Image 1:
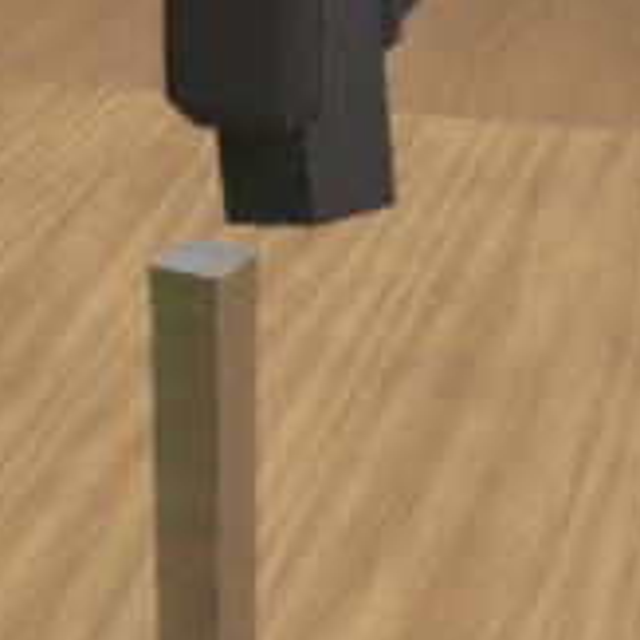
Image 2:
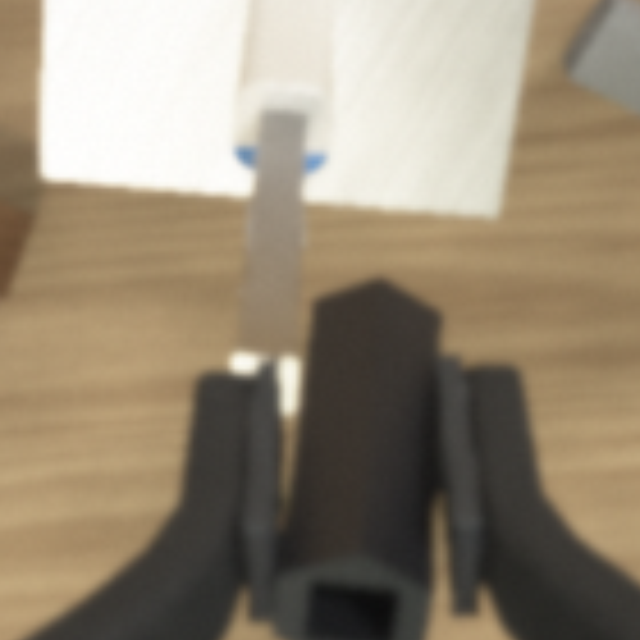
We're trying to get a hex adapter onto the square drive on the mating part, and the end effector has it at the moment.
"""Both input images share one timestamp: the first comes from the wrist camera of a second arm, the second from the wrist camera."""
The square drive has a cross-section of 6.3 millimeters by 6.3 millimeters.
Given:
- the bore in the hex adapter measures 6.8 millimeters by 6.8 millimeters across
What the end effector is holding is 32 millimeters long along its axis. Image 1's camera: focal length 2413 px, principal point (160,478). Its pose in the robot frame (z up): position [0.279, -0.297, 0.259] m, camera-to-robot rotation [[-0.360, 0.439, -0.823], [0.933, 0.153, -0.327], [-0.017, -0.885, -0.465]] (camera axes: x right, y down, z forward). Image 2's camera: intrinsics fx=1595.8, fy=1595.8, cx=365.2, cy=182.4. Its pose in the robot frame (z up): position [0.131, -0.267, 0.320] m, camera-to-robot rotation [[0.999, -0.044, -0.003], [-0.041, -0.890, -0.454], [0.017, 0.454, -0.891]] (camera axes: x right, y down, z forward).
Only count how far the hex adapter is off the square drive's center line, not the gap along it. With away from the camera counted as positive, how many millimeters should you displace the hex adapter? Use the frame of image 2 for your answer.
12.6 mm

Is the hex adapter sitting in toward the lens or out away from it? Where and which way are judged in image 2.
in

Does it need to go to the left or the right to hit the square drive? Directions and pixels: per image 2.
left

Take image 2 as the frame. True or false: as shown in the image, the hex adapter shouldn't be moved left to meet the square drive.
False

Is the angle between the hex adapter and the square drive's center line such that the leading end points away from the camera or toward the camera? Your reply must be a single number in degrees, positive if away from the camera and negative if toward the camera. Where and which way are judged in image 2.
-8

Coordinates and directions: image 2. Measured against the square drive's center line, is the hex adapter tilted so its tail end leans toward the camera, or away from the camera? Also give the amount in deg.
Away, 8°

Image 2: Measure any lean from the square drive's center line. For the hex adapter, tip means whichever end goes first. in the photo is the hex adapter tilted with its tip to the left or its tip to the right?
right

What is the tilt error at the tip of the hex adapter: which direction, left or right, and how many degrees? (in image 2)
Right, 4°

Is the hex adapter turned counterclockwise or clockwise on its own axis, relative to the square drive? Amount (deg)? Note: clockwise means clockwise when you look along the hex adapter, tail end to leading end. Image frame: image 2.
Counterclockwise, 1°
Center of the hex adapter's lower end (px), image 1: (308,204)
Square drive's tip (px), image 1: (204,257)
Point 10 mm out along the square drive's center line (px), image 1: (202,131)
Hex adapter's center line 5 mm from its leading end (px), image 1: (301,132)
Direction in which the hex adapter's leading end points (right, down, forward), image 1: [0.12, 0.93, 0.35]
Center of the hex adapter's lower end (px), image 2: (374,331)
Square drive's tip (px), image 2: (264,384)
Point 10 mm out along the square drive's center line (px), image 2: (259,445)
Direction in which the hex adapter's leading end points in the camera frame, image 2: [0.06, -0.57, 0.82]
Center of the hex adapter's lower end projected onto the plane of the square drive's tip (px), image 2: (371,276)
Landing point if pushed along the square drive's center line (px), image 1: (306,336)
